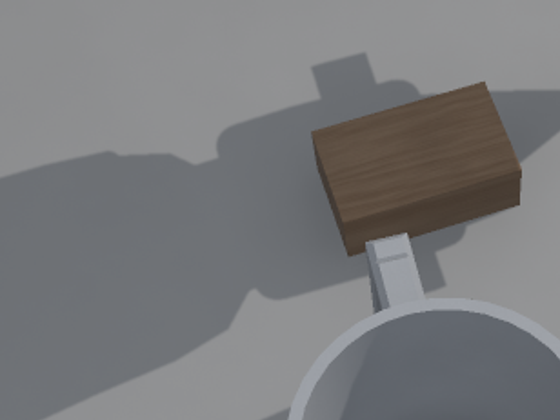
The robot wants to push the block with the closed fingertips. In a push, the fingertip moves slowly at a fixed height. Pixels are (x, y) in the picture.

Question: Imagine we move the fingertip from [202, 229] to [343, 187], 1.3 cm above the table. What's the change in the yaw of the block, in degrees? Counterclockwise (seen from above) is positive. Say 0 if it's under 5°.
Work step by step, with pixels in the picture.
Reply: In the picture, it goes mostly right.
The center of mass is at [416, 168].
The push's line passes through the center of mass.
Pushing right, through the center of mass, slides it with almost no turn.
Answer: 0
